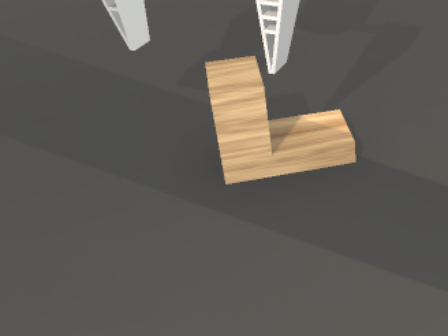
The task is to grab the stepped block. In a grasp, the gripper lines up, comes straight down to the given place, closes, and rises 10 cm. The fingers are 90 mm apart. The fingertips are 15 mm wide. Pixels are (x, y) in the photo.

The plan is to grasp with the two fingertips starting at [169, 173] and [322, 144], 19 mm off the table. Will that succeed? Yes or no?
Yes
